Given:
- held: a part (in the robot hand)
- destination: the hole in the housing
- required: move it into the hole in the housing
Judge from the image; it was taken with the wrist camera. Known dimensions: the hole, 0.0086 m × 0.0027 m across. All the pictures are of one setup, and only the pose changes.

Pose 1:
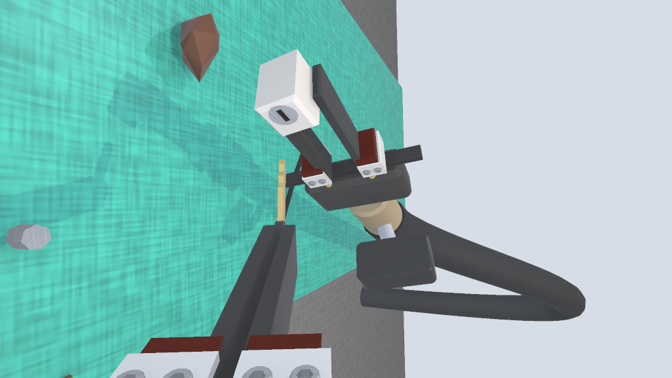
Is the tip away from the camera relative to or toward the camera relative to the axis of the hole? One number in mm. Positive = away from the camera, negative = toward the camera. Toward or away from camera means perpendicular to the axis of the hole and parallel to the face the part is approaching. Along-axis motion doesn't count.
1.5
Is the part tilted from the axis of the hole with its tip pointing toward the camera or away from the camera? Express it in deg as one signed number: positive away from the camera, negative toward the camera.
-9
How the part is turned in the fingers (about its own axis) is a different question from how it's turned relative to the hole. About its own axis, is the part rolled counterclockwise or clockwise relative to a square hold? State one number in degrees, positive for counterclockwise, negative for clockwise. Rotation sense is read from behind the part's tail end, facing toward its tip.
0
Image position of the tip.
(282, 160)

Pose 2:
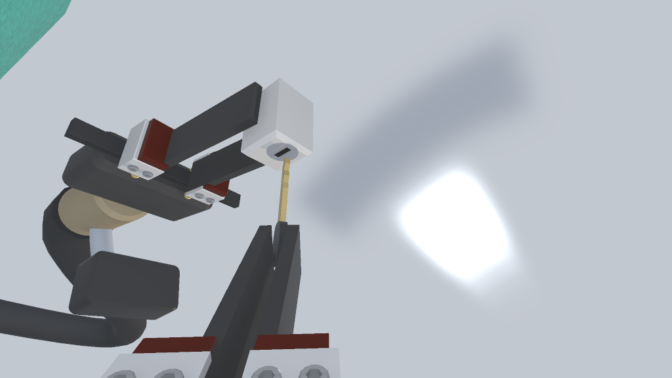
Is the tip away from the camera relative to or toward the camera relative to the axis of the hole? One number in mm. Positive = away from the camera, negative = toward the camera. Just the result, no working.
0.4
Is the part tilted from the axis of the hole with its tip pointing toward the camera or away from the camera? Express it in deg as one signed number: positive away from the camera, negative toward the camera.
-13
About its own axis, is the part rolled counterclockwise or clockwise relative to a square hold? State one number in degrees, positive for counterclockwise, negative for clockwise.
-16
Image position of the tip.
(287, 159)

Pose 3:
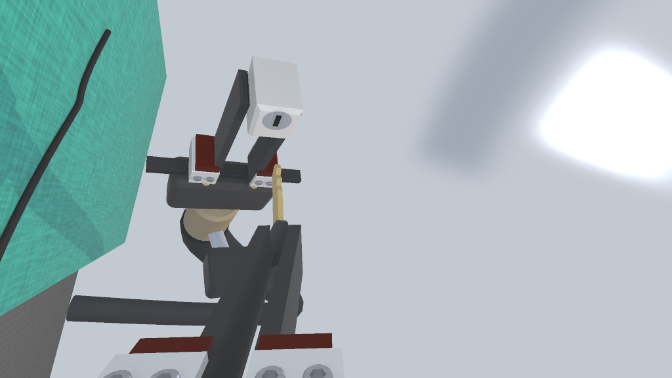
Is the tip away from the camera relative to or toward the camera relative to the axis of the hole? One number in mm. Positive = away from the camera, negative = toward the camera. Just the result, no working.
3.8
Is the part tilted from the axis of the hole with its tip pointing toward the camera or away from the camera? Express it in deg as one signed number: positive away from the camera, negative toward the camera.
1
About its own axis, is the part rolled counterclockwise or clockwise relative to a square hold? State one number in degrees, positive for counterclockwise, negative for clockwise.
-24
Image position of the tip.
(276, 165)

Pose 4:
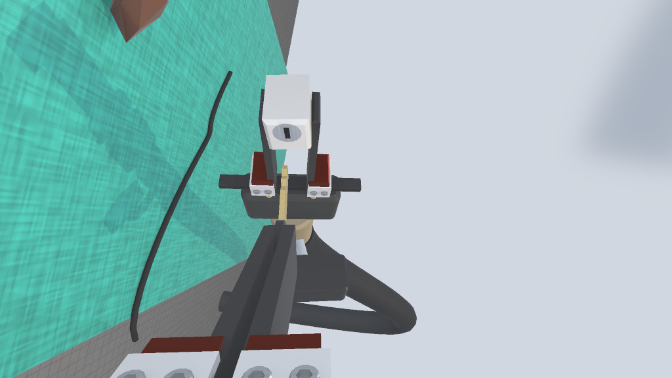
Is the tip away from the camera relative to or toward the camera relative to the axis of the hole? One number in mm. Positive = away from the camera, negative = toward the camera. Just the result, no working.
0.0
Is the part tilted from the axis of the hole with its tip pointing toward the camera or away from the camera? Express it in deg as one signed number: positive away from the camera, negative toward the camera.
0
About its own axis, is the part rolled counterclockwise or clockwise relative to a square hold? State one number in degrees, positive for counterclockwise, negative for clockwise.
0
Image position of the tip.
(285, 166)
